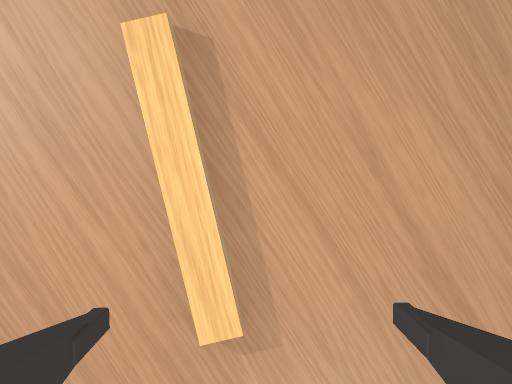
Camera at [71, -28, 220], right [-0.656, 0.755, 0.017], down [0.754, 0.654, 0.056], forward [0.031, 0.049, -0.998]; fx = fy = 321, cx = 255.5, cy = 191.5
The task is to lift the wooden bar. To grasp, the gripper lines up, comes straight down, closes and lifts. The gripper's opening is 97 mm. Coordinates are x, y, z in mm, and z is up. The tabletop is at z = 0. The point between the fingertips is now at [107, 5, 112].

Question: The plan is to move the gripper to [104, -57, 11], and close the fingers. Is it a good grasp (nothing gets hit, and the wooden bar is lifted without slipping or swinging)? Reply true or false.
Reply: true

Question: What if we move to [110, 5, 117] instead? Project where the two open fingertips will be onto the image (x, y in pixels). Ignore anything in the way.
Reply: [98, 330] and [392, 324]

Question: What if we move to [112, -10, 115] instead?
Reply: [64, 304] and [355, 300]

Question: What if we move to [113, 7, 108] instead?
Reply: [109, 329] and [380, 324]

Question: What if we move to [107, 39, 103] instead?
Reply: [191, 365] and [448, 360]

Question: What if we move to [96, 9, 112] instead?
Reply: [141, 301] and [423, 296]

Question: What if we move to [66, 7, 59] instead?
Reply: [212, 213] and [403, 211]

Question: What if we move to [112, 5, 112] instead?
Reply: [101, 328] and [383, 323]
